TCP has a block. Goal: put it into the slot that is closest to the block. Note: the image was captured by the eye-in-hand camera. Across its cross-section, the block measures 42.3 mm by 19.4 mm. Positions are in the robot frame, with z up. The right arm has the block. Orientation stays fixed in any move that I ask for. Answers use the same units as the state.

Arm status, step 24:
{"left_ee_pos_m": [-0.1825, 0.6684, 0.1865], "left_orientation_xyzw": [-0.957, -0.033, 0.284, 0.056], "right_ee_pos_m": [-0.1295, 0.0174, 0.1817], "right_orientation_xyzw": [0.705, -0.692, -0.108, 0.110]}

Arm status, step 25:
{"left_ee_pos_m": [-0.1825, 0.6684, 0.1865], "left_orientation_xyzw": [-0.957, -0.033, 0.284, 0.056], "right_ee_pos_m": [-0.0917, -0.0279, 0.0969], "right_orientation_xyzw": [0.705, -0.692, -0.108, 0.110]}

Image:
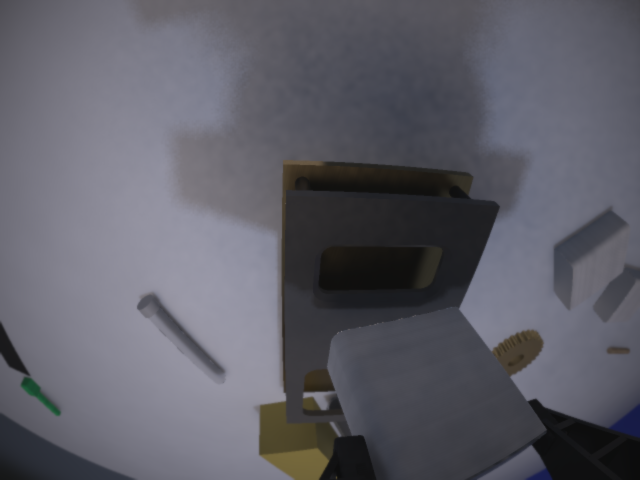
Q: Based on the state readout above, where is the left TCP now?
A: [-0.1825, 0.6684, 0.1865]
